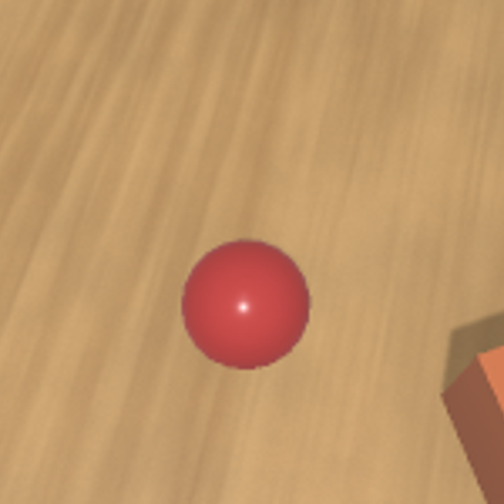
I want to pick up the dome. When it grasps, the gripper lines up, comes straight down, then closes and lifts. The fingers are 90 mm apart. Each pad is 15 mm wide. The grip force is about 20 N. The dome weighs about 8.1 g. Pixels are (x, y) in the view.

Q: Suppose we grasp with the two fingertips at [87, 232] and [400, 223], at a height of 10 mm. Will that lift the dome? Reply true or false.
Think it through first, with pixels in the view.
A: Way in: clear.
The fingers overlap it by 4 mm from their tips.
They meet a corner or a slope.
That's too steep for friction to hold.
Answer: false
